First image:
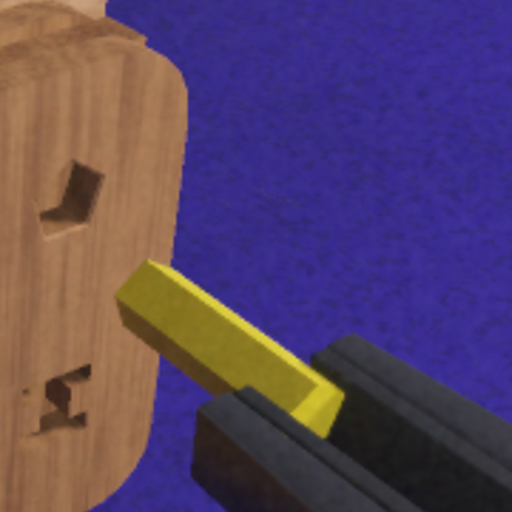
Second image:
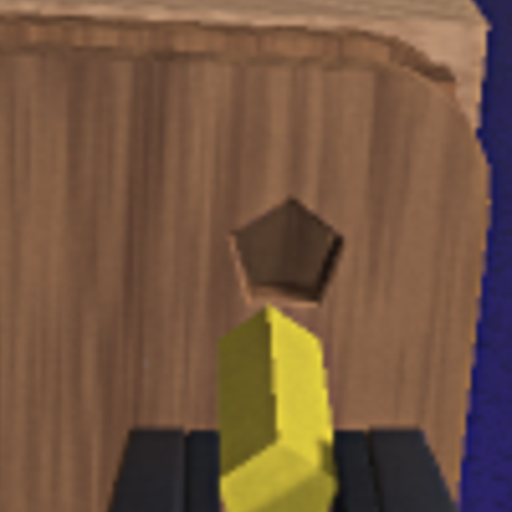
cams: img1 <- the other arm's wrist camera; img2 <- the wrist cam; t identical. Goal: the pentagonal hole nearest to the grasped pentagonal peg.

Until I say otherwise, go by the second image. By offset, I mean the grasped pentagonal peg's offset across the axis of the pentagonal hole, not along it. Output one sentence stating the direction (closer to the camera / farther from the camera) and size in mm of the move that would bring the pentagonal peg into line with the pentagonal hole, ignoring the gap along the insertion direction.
Move it 3 mm closer to the camera.

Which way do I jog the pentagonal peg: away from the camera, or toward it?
toward

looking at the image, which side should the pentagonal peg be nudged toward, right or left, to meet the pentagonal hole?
right

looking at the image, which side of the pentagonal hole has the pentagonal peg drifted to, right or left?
left
